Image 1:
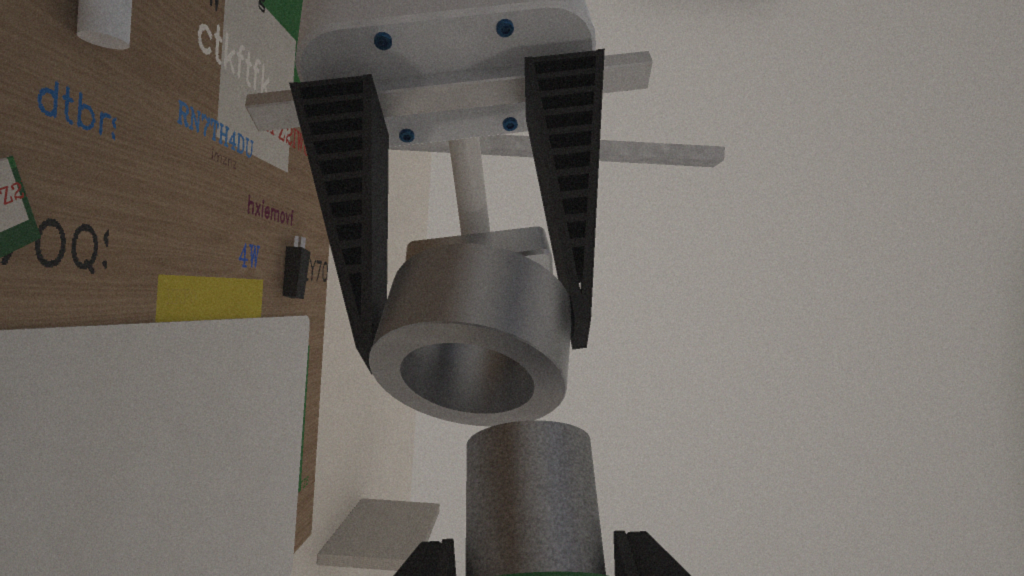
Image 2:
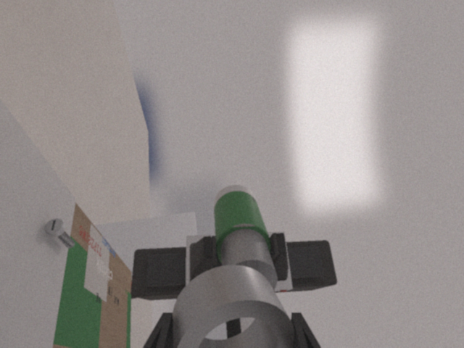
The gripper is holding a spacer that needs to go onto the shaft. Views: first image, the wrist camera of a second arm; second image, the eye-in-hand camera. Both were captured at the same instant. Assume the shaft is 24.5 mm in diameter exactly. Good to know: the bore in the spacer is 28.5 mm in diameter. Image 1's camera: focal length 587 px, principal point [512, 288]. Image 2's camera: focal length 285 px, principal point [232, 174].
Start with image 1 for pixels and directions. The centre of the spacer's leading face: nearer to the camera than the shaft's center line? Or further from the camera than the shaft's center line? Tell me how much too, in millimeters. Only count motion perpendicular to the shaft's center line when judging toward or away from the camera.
0 mm
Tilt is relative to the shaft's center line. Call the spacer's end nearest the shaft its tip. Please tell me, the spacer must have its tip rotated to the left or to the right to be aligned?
To the right.
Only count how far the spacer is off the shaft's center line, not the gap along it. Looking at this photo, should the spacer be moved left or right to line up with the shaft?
It should be moved right.
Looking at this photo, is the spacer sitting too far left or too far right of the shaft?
It's sitting too far left.
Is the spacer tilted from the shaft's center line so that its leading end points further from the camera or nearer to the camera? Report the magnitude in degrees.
4.0° nearer
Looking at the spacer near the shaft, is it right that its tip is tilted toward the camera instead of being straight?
Yes
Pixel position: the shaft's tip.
[528, 444]
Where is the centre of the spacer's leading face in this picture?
[467, 381]
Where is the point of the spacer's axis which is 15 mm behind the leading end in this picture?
[478, 323]
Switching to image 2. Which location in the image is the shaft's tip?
[250, 282]
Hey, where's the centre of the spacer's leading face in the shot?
[225, 310]
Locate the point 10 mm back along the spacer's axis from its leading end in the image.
[231, 329]
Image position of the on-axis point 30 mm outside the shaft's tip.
[262, 342]
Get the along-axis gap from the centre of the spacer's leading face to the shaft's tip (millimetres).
14
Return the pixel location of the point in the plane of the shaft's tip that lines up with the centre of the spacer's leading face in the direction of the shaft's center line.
[223, 285]
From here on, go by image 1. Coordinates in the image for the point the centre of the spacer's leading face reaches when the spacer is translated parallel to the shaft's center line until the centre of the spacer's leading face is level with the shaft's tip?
[466, 445]
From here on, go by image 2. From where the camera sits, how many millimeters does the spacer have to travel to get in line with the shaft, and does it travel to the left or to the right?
12 mm, to the right
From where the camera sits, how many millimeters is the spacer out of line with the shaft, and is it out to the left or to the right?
12 mm, to the left
